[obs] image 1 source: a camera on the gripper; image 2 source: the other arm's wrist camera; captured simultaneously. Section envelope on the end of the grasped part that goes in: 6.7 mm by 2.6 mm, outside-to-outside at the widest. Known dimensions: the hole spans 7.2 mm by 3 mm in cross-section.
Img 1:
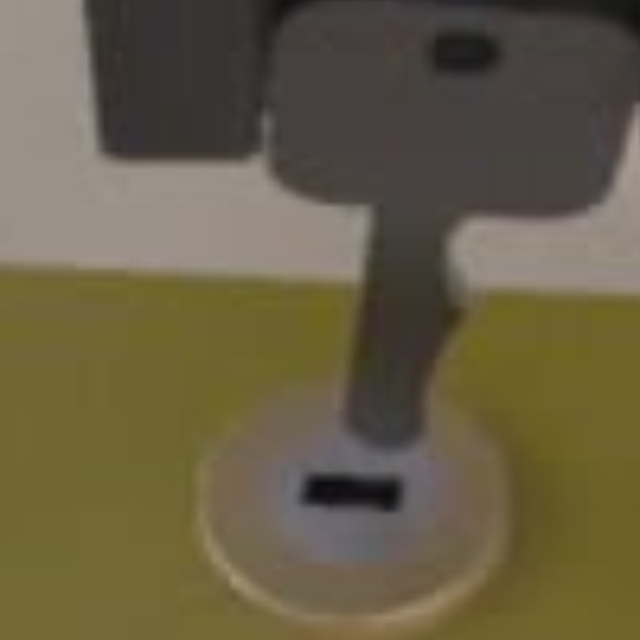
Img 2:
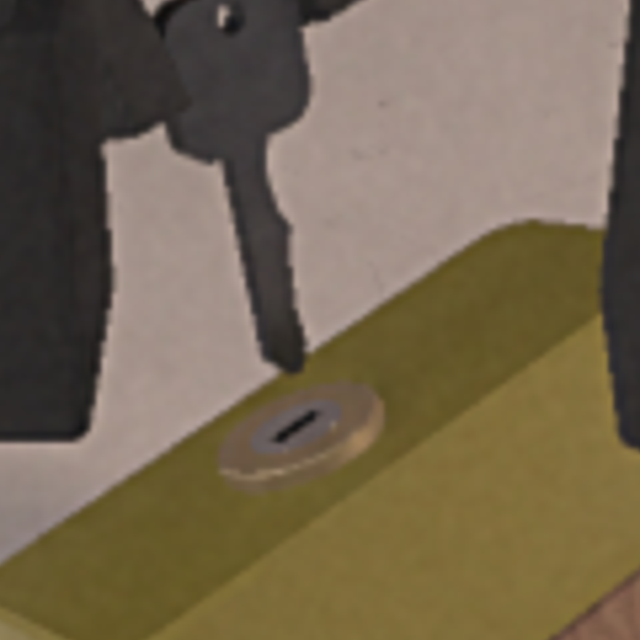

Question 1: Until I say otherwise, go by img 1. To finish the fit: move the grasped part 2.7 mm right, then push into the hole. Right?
Not yet. That move goes the wrong way. Tilt the grasped part's tail end 5° left and 12° farther from the camera, pivoting on its leading end. Turn it 3° clockwise, as seen from its tail end. Shift the grasped part 2.7 mm left. Then push it straight in.

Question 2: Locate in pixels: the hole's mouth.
[352, 492]

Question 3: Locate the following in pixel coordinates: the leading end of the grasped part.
[388, 434]

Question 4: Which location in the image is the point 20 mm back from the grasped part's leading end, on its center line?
[415, 289]

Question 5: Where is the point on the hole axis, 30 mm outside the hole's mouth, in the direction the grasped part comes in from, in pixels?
[339, 200]

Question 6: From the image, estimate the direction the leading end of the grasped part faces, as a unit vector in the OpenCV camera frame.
[-0.08, 0.51, 0.85]

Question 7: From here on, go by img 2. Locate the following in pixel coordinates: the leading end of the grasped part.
[291, 370]

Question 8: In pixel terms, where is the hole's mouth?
[296, 426]

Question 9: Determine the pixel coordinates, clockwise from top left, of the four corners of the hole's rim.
[268, 439], [310, 410], [323, 414], [281, 443]

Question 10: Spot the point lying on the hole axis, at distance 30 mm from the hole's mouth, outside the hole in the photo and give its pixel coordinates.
[205, 220]

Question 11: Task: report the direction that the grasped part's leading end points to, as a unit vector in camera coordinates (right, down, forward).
[0.17, 0.82, 0.54]

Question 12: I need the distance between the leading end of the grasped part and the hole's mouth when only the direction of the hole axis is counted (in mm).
6.8

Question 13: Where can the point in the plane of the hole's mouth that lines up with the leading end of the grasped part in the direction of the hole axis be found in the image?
[311, 415]

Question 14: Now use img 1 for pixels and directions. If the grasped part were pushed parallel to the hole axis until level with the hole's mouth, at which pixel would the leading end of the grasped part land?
[389, 492]
